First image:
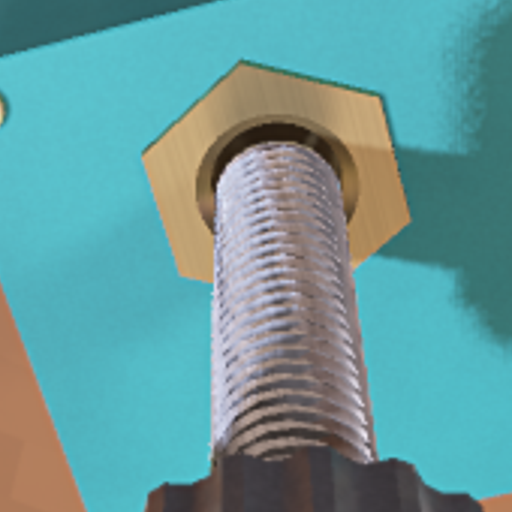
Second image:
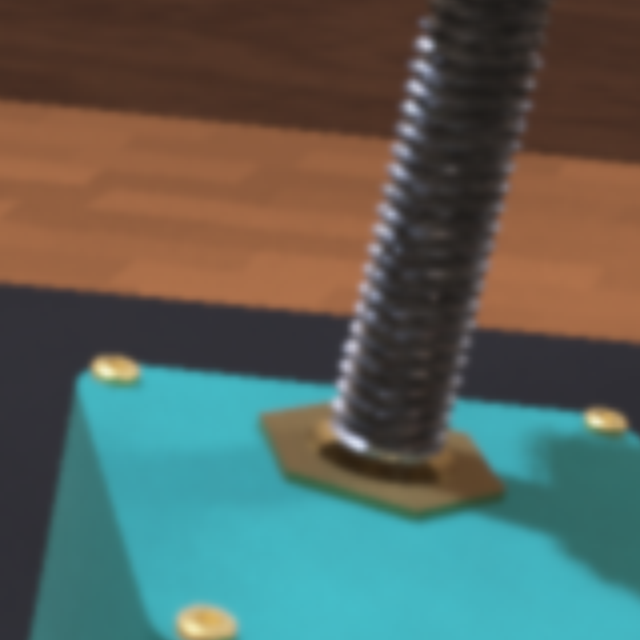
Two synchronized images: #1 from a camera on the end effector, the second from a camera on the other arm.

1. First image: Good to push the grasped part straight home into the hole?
Yes. It's lined up and straight, so push it straight in.
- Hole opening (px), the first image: (277, 189)
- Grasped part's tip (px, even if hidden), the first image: (278, 196)
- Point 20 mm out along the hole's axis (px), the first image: (281, 267)
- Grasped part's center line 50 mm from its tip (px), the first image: (291, 426)
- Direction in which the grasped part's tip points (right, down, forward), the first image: [0.02, -0.43, 0.90]
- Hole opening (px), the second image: (382, 451)
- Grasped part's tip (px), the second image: (385, 438)
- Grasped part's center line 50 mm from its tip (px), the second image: (474, 72)
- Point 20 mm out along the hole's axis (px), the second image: (416, 311)
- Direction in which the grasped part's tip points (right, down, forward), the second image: [-0.24, 0.91, 0.34]
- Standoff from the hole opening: 2 mm
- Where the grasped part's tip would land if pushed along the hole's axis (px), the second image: (382, 451)
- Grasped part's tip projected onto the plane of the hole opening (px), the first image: (277, 189)
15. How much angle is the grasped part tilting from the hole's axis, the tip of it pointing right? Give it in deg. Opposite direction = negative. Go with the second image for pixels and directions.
0
